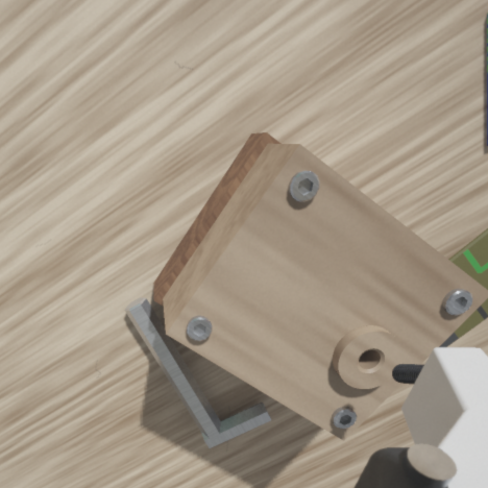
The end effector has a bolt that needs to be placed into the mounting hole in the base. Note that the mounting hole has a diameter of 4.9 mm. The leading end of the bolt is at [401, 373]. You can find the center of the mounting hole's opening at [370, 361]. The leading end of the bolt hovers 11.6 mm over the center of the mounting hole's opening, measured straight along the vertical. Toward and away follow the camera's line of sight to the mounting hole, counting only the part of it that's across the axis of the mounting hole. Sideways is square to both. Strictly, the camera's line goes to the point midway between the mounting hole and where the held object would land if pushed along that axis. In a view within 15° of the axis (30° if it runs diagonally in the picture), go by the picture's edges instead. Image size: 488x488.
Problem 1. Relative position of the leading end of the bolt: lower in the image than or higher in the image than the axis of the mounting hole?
Higher
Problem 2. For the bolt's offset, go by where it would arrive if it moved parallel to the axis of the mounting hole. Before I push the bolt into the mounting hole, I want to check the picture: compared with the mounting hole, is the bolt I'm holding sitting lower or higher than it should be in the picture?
higher
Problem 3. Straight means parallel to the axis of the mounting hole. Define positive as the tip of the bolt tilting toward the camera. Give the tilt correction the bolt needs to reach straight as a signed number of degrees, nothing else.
17
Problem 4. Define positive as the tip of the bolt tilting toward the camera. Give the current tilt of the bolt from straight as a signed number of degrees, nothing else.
-17
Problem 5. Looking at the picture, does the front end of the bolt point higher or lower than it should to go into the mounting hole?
lower
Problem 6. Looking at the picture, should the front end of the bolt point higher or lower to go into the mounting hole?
higher
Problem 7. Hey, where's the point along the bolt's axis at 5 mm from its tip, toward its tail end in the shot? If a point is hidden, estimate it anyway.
[414, 374]
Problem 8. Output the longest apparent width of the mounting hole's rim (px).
23 px
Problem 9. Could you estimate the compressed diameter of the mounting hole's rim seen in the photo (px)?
18 px
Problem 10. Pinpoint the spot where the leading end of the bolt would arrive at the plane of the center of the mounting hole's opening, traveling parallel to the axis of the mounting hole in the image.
[375, 350]
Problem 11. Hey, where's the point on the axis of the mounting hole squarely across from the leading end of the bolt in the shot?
[395, 385]
